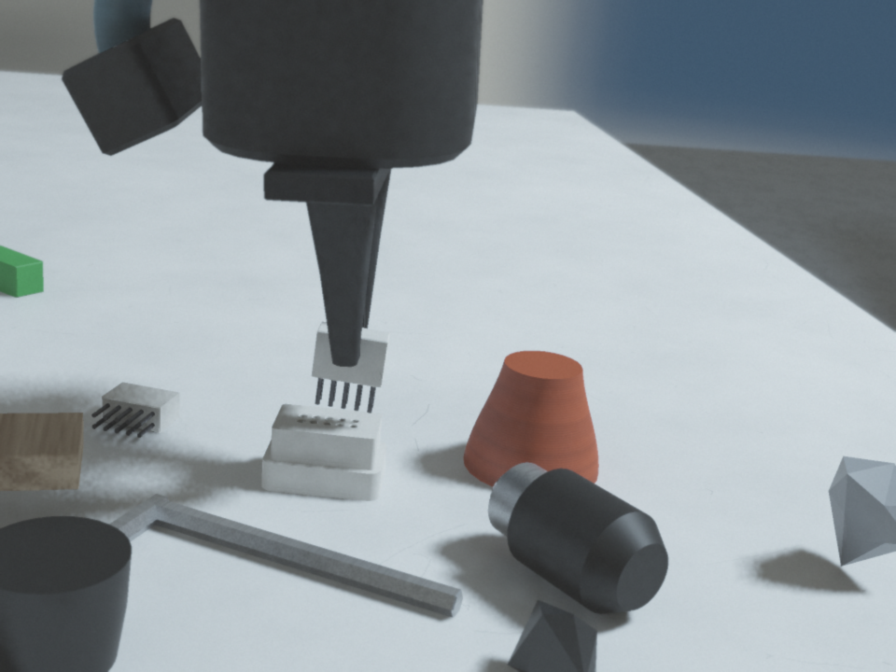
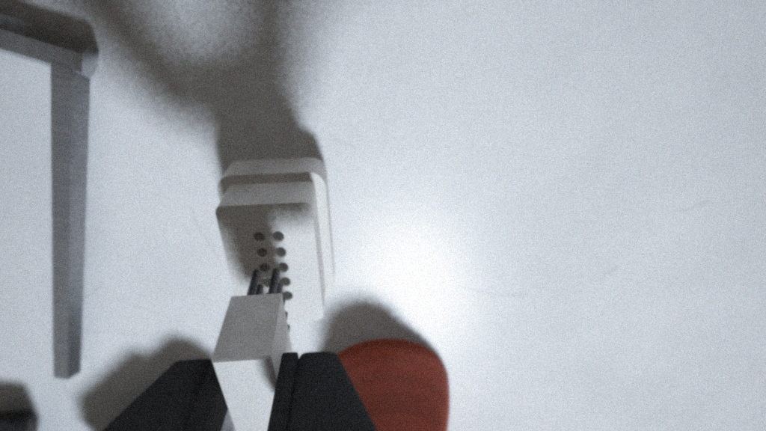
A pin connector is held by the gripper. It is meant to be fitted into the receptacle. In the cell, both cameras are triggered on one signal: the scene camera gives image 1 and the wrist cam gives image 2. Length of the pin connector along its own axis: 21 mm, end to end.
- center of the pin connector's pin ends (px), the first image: (344, 405)
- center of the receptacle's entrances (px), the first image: (328, 420)
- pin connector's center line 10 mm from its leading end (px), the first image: (348, 370)
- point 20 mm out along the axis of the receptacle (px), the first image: (332, 351)
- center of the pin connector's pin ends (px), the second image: (272, 300)
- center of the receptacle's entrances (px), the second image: (273, 267)
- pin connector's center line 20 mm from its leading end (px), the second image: (254, 394)
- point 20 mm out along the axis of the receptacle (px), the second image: (254, 343)
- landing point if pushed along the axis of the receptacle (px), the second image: (276, 284)
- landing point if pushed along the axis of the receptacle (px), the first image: (343, 422)
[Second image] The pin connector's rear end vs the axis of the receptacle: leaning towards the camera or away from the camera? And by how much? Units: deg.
away, 3°
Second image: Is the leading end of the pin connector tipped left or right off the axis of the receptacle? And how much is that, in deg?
left, 1°
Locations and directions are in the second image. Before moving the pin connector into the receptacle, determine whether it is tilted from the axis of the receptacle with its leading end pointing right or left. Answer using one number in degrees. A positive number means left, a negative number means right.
1
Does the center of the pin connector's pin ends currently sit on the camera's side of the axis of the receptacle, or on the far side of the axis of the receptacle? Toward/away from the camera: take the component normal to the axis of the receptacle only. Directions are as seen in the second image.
far side
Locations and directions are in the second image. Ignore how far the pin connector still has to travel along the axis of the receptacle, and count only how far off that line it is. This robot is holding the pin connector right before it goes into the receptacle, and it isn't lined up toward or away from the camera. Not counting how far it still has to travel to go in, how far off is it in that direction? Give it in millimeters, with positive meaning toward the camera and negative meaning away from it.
-3.8 mm
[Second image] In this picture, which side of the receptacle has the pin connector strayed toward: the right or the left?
It has strayed toward the right.
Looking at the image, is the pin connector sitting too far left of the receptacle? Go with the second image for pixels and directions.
No
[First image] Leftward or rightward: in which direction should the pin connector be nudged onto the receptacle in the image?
Leftward
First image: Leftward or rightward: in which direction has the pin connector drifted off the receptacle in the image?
Rightward
